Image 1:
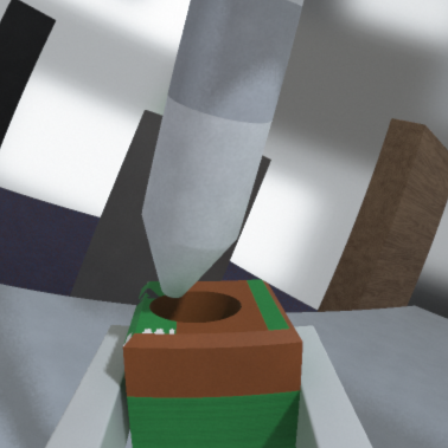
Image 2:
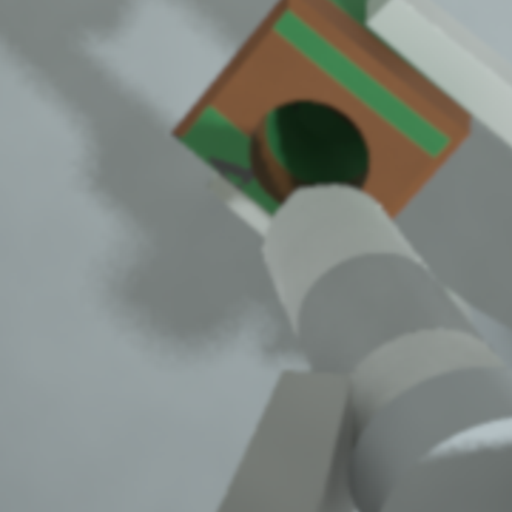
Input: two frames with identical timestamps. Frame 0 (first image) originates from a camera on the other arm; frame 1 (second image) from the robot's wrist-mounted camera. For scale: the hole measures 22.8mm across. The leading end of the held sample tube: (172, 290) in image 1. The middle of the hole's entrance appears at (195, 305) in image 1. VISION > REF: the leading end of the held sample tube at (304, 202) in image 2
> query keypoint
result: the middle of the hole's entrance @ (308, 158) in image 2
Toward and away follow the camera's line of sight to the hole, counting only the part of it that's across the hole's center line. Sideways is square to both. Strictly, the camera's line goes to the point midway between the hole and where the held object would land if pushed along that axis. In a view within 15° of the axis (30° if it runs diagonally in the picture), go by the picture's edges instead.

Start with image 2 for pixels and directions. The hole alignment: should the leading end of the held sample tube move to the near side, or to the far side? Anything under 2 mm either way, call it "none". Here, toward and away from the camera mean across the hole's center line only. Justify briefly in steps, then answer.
Image 2: tip at (304, 202), hole at (308, 158)
Image 1: tip at (172, 290), hole at (195, 305)
Let g be the gap along the axis, d the offset away from image 2's camera, and s the offset to the right in image 2
s ≈ 2.8 mm
In image 2 it looks 7.7 mm out along the axis: 0.38 g + 0.92 d - 0.02 s = 7.7
In image 1 it looks 3.6 mm out along the axis: 0.93 g - 0.09 d - 0.35 s = 3.6
Solving: g = 5.5 mm, d = 6.2 mm
Final answer: near side
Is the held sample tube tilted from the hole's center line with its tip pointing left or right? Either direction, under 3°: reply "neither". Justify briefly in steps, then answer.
Tip at (304, 202)
50 mm back along its center line: (379, 332)
If it were straight, that would be at (242, 333)
The difference has a component of 123.1 px right
At about 7.32 px/mm, that's 123.1 / 7.32 = 16.8 mm
Its rear end leans asin(16.8 / 50) = 20° that way, so its tip points left
Final answer: left
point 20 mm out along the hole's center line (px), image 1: (194, 229)
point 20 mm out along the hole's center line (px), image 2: (288, 197)
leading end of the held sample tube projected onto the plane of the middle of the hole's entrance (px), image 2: (309, 191)
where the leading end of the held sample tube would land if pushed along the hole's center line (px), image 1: (173, 311)
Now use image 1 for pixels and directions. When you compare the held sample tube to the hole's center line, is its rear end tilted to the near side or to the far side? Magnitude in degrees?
18° to the near side
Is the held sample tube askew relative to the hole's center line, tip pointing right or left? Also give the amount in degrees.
13° left
